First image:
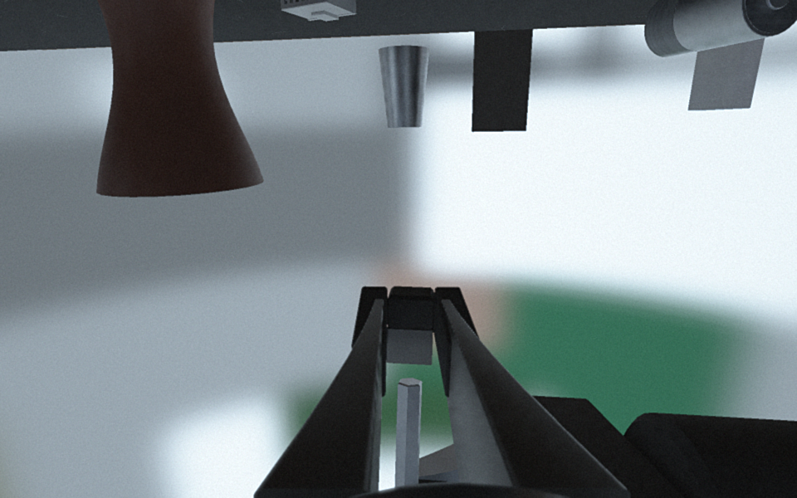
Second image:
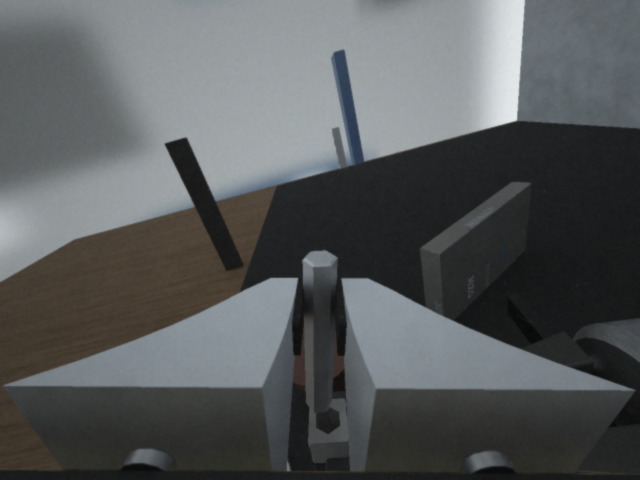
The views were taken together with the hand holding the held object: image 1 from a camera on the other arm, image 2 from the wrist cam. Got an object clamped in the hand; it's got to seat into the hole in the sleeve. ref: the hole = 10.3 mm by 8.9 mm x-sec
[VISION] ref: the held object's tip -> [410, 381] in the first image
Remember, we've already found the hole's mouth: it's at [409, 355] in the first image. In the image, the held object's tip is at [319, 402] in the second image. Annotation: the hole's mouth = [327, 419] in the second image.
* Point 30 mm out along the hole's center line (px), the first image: [407, 431]
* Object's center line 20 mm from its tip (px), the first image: [408, 434]
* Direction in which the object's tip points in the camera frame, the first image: [0.03, -1.00, -0.03]
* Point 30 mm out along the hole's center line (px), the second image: [317, 363]
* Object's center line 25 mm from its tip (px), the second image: [319, 350]
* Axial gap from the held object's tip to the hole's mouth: 11 mm
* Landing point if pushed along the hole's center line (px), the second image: [322, 420]
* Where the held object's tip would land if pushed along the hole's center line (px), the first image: [410, 353]
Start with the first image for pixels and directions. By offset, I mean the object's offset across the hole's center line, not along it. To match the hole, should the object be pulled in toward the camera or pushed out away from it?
Pulled in
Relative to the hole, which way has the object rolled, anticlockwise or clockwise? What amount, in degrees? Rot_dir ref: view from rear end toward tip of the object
22.1° clockwise
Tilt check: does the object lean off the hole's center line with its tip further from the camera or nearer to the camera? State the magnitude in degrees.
7.8° further
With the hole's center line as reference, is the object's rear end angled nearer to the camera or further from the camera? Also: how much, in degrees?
7.8° nearer
